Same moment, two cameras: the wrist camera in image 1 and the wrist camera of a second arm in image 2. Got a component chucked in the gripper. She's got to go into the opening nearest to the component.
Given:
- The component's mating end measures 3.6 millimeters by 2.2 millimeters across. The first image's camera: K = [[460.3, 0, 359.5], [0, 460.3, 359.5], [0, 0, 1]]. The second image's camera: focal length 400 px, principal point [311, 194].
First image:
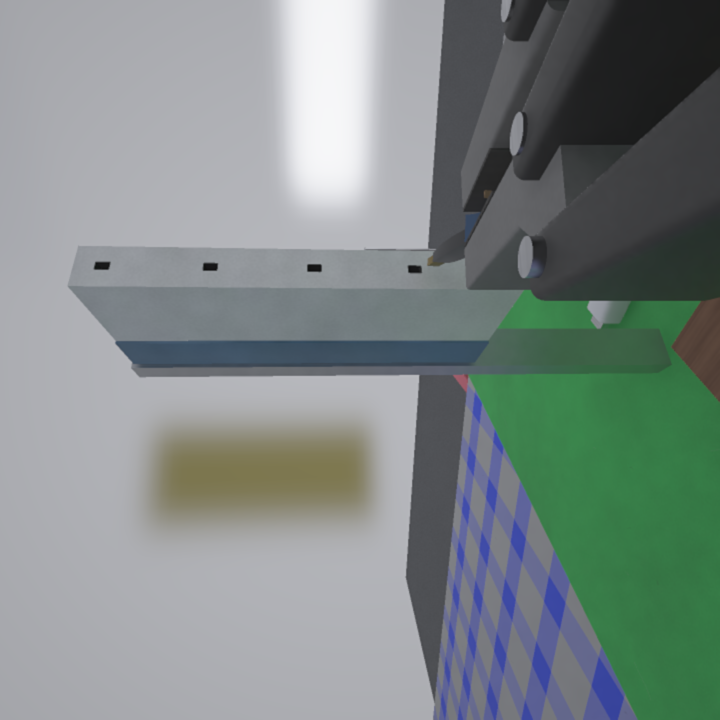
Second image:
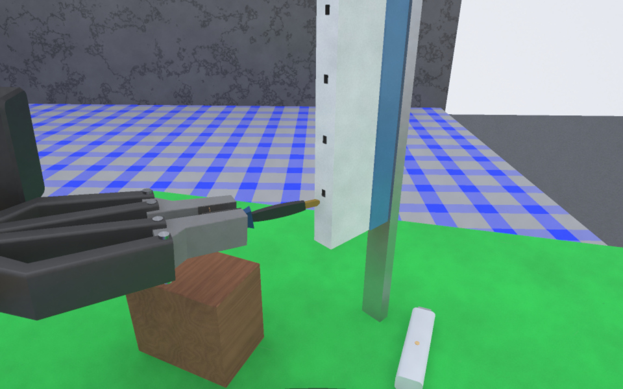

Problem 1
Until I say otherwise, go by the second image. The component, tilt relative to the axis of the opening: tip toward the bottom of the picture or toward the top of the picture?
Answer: down
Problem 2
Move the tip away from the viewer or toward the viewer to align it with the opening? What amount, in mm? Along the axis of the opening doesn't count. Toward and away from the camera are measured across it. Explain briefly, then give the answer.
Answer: The second image: tip at [319, 201], opening at [323, 193]
The first image: tip at [430, 263], opening at [414, 269]
Let g be the gap along the axis, d the offset away from the second image's camera, and s the offset downward in the second image
s ≈ 3.6 mm
In the second image it looks 3.7 mm out along the axis: 0.77 g + 0.64 d - 0.01 s = 3.7
In the first image it looks 2.8 mm out along the axis: 0.61 g - 0.48 d + 0.63 s = 2.8
Solving: g = 2.8 mm, d = 2.5 mm
Answer: 2.5 mm toward
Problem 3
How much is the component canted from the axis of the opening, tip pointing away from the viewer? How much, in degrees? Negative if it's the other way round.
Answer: -25
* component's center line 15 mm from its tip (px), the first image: [449, 253]
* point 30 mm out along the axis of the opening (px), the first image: [436, 197]
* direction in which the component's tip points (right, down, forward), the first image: [-0.19, -0.01, 0.98]
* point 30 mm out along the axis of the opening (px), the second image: [281, 209]
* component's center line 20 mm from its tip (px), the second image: [284, 209]
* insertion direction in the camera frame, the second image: [0.74, -0.28, 0.62]
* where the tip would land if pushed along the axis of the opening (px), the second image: [323, 200]
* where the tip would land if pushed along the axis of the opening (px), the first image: [428, 269]
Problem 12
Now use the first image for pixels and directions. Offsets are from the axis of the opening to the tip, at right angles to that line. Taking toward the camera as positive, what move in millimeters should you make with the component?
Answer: 1.4 mm
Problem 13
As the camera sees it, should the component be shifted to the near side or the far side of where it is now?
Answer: the near side
